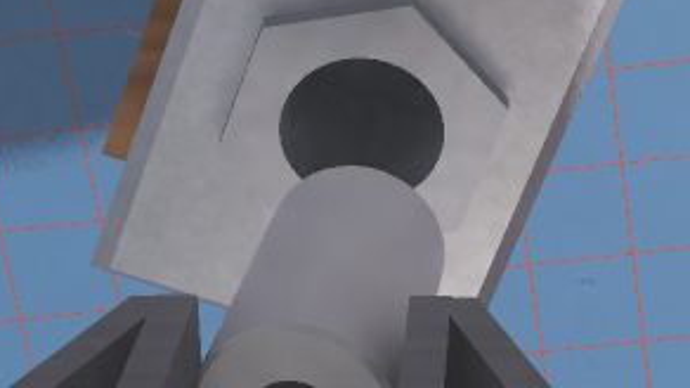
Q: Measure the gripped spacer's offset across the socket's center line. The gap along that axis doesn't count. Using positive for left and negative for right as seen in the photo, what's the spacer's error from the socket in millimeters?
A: -0.9 mm

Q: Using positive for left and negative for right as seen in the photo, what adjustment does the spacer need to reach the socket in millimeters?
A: +0.9 mm

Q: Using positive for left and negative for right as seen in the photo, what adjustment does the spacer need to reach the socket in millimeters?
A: +0.9 mm

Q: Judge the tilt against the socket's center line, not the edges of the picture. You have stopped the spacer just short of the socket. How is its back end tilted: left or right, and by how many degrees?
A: Left, 5.9°

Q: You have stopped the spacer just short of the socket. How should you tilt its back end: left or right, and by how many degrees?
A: Right, 5.9°

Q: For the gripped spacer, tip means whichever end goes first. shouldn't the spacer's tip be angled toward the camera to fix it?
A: yes

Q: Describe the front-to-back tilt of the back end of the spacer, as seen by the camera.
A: Leaning toward the camera
